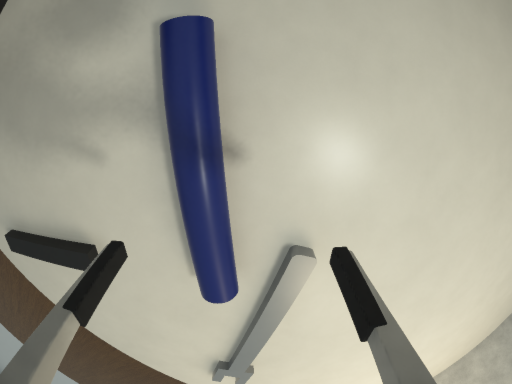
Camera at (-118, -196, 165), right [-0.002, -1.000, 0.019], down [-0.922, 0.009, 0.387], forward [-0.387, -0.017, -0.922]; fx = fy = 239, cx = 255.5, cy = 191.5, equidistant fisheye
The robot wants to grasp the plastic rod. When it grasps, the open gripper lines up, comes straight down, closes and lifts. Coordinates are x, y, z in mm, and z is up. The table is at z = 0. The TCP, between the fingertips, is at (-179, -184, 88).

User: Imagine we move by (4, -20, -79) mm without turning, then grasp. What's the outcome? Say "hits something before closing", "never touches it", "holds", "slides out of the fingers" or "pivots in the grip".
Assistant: hits something before closing
